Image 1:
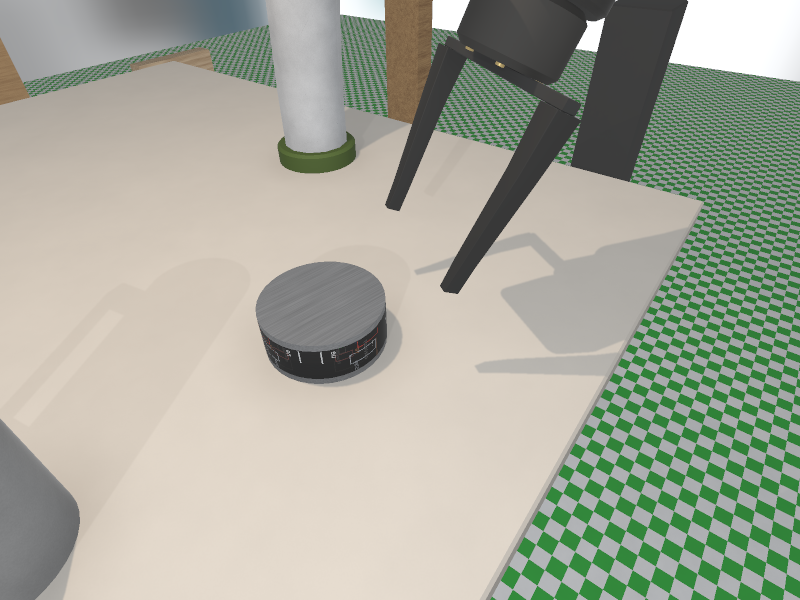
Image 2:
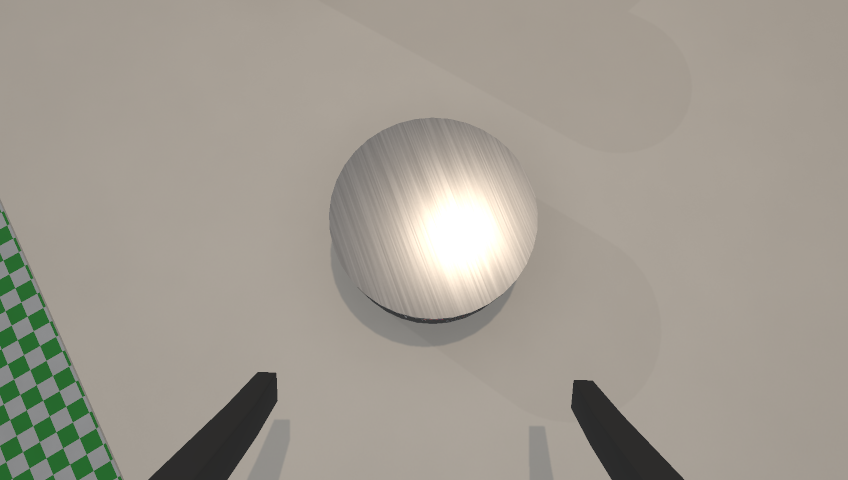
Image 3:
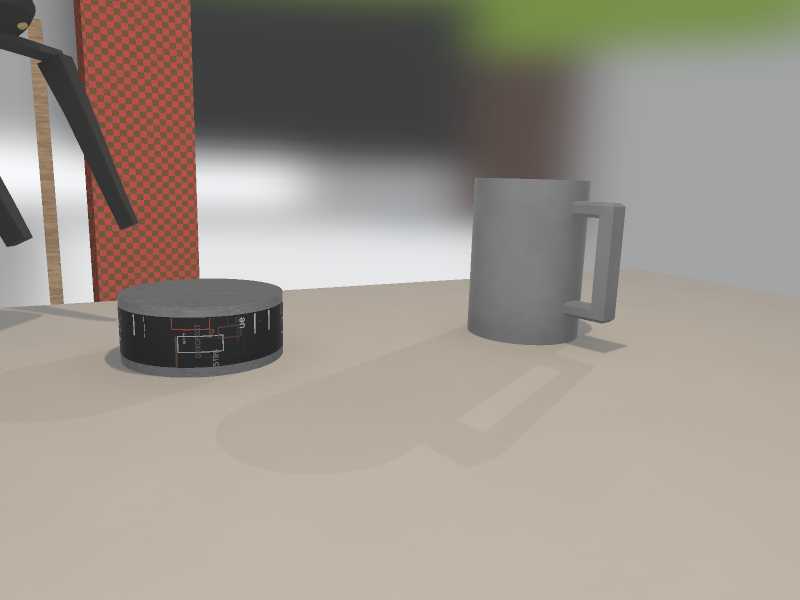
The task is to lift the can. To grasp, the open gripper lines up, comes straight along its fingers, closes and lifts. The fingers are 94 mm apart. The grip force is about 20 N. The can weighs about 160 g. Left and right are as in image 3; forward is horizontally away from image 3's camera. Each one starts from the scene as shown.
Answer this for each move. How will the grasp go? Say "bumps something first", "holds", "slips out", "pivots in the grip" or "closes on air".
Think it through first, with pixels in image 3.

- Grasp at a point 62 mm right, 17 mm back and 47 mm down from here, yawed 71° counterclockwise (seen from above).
Open fingertips: (124, 318) and (262, 339)
Their height above the table: 17 mm
Way in: clear.
The fingers overlap it by 23 mm from their tips.
Width at the pads: 83 mm
Once gripped, the pads press on it about 10° from head-on.
Weight: about 160 g
Center of mass: (203, 322)
The pads can hold that.
Answer: holds

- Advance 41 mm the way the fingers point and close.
Open fingertips: (65, 320) and (156, 286)
Their height above the table: 27 mm
Way in: clear.
Between the pads: nothing. They close 3 mm to the side of it.
Answer: closes on air

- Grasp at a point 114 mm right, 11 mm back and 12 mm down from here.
Open fingertips: (263, 277) and (309, 253)
Their height above the table: 52 mm
Way in: clear.
Between the pads: nothing. They close 35 mm to the side of it.
Answer: closes on air

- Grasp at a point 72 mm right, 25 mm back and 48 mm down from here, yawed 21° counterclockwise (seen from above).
Open fingertips: (203, 314) and (202, 359)
Their height above the table: 16 mm
Way in: a finger hits the can at (177, 283).
Answer: bumps something first

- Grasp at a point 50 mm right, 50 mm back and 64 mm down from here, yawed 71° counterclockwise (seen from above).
Open fingertips: (73, 362) and (219, 392)
Their height above the table: 0 mm
Way in: a finger hits the table at (64, 365).
Answer: bumps something first

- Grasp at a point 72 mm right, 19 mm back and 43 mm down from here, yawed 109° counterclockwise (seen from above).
Open fingertips: (110, 323) and (296, 318)
Their height above the table: 21 mm
Way in: clear.
The fingers overlap it by 18 mm from their tips.
Width at the pads: 82 mm
Once gripped, the pads press on it about 10° from head-on.
Weight: about 160 g
Center of mass: (203, 322)
The pads can hold that.
Answer: holds
